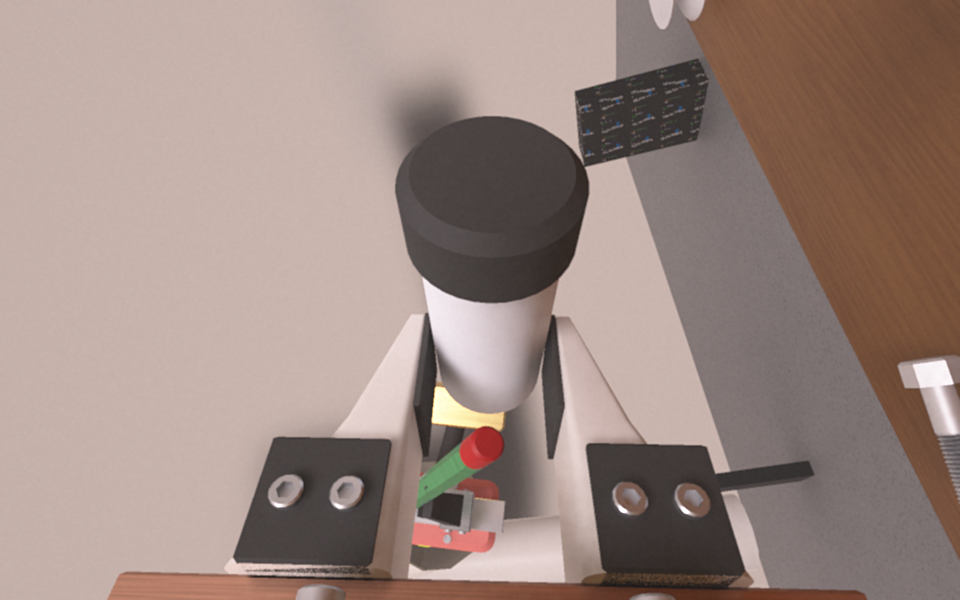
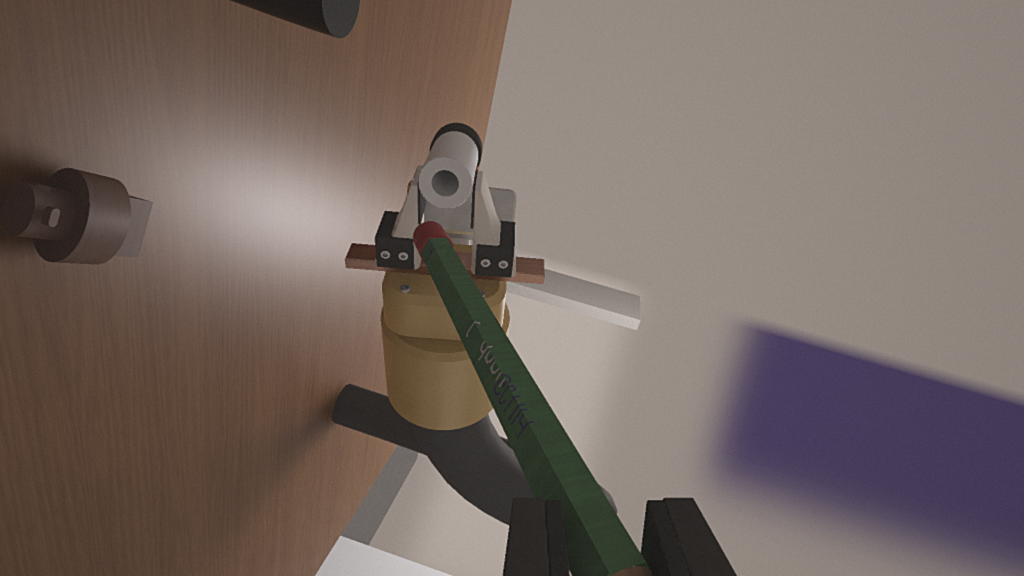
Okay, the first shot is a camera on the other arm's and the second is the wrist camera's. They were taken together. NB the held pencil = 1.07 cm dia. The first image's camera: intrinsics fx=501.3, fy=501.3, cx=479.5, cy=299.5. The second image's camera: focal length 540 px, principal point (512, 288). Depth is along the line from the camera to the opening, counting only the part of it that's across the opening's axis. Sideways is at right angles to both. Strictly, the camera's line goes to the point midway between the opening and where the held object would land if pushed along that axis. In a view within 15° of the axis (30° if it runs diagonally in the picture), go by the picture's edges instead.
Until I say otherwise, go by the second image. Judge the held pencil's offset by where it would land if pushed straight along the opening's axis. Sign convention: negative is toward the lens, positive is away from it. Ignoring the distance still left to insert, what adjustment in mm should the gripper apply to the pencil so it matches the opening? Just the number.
-1.9
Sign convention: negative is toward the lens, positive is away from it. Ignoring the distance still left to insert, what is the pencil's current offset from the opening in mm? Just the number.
1.9
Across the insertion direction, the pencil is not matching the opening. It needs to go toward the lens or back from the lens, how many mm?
Toward the lens, 1.9 mm.
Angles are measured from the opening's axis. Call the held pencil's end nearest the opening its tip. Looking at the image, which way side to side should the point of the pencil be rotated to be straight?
Right
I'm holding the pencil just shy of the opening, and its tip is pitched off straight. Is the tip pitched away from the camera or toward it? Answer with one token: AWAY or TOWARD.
AWAY
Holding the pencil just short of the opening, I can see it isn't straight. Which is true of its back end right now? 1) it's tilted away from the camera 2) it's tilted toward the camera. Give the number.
2
